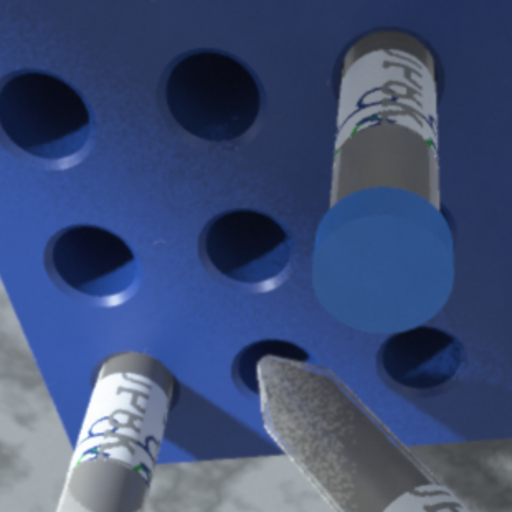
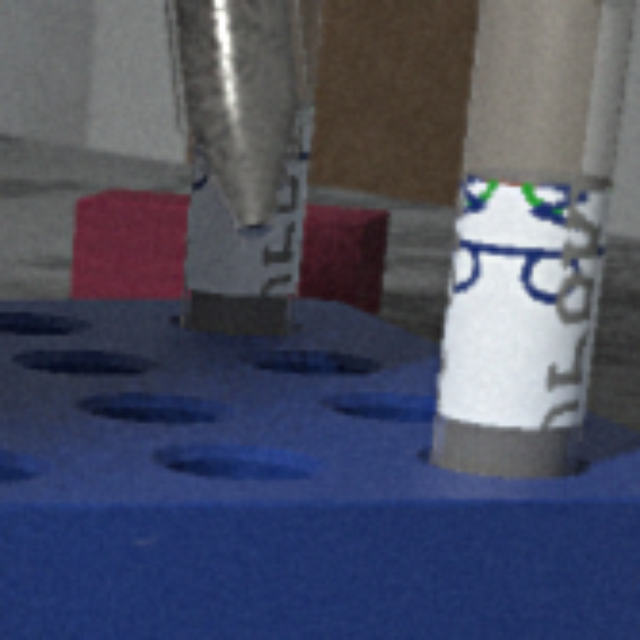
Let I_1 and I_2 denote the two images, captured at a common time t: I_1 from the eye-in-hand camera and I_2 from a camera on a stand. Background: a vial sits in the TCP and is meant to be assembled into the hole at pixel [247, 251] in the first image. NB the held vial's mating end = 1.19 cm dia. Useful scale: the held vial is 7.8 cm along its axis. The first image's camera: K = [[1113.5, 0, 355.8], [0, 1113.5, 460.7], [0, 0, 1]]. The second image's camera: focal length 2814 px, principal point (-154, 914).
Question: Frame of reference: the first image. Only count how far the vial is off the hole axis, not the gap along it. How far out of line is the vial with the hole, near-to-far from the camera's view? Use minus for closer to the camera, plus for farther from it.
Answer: +8 mm
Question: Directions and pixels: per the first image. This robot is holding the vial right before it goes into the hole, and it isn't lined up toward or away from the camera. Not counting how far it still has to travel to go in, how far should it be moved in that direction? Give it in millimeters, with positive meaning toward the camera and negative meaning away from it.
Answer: +8 mm
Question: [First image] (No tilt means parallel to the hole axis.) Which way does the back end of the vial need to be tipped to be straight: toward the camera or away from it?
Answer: The back end needs to be tipped away from the camera.
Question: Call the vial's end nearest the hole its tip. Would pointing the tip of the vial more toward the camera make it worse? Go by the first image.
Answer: No
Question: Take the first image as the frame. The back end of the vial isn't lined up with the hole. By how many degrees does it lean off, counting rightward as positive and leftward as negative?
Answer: +30°
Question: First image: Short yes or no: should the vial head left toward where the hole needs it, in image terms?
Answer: Yes
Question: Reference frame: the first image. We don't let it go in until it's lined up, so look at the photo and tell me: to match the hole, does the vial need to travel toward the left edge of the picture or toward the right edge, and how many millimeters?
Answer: Toward the left edge, 5 mm
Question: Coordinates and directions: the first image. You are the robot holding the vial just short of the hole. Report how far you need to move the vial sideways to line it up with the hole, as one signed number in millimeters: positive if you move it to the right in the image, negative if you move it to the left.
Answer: -5 mm
